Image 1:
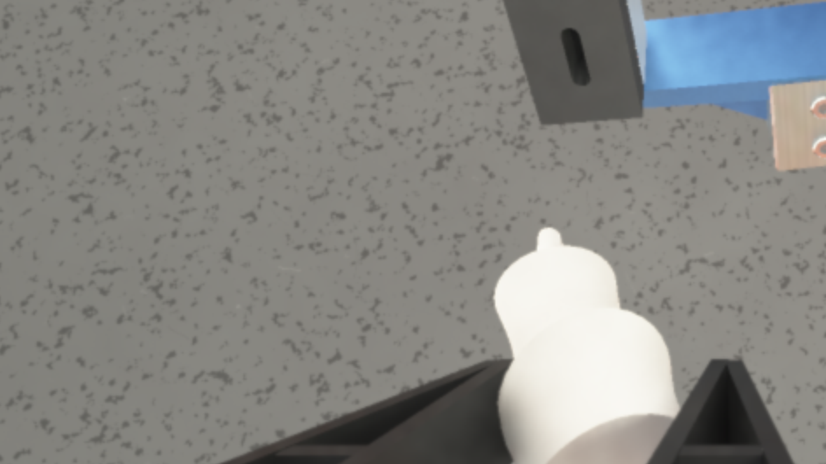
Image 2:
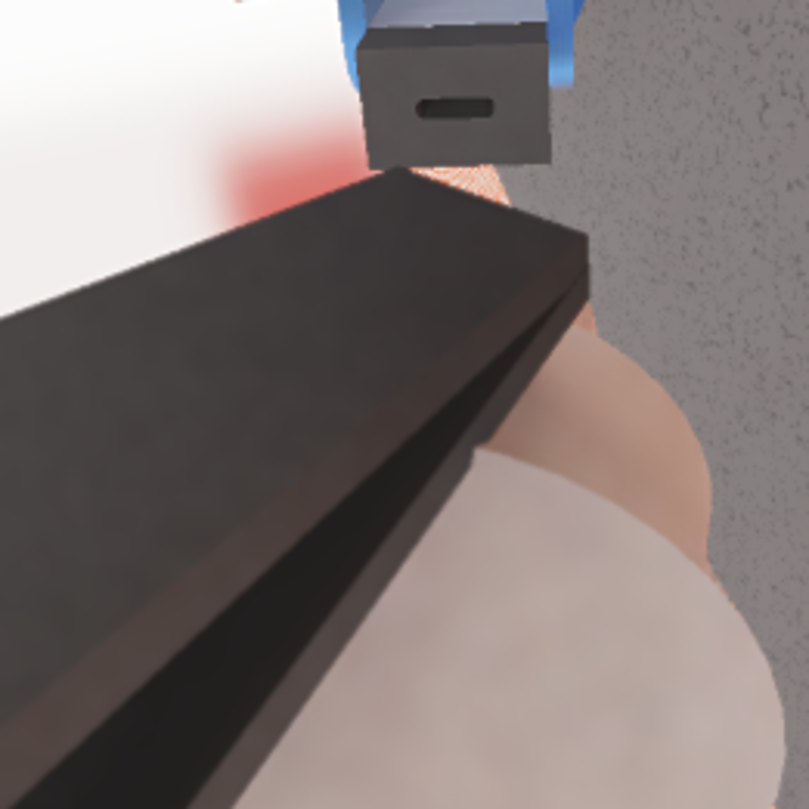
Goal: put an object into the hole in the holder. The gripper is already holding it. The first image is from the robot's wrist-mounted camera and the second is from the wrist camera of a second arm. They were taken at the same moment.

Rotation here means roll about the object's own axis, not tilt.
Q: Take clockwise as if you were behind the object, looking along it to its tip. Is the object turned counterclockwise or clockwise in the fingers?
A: Clockwise

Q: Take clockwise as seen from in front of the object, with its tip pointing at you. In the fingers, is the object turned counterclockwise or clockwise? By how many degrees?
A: 18 degrees counterclockwise

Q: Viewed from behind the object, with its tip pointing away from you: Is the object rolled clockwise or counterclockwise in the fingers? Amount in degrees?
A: 18 degrees clockwise

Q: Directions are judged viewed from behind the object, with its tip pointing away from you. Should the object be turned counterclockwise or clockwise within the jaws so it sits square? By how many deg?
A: 18 degrees counterclockwise
